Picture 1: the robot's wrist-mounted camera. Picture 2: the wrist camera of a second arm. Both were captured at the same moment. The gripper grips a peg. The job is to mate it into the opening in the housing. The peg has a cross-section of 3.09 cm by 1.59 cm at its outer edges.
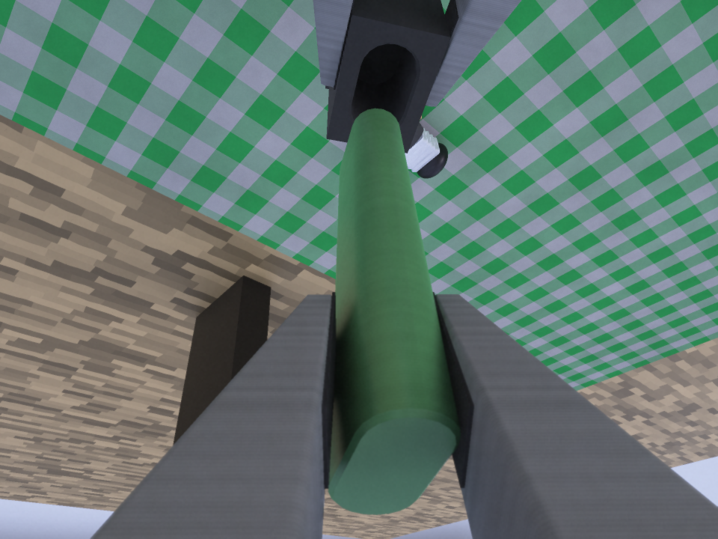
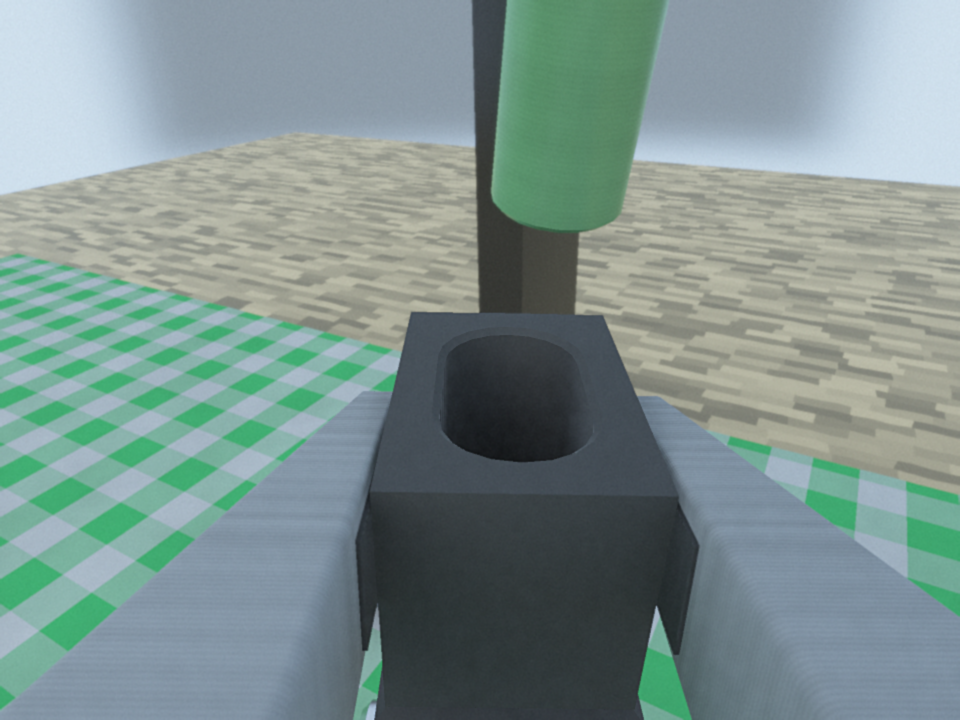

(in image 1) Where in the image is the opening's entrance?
(383, 92)
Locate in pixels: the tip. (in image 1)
(368, 151)
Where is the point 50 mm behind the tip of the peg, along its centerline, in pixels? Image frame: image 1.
(374, 237)
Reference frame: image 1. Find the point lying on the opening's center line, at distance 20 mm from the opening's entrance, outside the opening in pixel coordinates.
(385, 125)
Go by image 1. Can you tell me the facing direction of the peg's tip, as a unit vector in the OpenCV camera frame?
[-0.01, -0.63, 0.78]
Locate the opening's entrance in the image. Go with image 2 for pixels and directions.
(513, 382)
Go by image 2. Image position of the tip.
(554, 178)
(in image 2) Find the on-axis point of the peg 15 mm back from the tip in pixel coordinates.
(573, 55)
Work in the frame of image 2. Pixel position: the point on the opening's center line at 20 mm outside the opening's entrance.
(521, 245)
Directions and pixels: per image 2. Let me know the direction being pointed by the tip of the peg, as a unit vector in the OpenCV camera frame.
[-0.07, 0.76, 0.64]
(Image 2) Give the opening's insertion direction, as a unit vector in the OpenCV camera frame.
[-0.02, 0.88, 0.47]
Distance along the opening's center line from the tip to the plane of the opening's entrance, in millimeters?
27.0 mm
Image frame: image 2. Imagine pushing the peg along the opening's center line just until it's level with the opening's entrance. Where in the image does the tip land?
(541, 361)
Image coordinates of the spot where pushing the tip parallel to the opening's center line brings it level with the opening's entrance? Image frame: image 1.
(367, 106)
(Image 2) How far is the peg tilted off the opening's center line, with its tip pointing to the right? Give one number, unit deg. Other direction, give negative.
-4
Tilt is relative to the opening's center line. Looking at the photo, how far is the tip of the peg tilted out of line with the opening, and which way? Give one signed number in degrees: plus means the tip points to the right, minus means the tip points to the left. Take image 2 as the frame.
-4°
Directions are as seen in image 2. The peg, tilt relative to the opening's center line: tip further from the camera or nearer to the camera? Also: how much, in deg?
further, 12 deg
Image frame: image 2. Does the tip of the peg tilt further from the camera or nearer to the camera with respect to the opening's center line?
further
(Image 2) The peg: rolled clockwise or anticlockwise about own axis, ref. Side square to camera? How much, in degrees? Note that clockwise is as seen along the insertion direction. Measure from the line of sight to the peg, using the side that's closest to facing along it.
anticlockwise, 4 deg
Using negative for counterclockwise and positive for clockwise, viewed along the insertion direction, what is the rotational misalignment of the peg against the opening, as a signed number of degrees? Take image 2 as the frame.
+4°
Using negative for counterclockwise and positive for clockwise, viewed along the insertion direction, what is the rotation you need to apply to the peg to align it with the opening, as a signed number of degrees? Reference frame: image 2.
-4°
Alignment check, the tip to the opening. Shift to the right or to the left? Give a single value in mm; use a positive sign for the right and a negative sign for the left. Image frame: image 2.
-3.7
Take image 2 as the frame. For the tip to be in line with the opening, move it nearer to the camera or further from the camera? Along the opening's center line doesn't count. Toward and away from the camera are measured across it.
nearer
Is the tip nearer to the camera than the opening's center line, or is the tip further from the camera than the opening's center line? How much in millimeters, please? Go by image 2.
further, 7.0 mm
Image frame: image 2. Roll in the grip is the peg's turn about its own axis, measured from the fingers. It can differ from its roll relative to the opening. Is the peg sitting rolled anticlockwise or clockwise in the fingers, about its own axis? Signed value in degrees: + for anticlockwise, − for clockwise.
-16
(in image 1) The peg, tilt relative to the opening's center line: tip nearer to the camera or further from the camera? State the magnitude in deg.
further, 13 deg
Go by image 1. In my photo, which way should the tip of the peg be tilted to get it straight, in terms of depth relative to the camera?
Toward the camera
